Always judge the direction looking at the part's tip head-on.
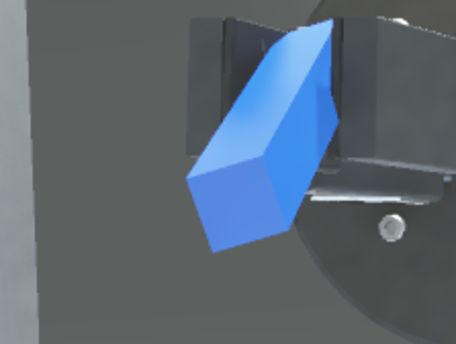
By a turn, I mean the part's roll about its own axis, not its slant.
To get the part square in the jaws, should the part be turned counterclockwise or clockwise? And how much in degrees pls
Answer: 14° clockwise
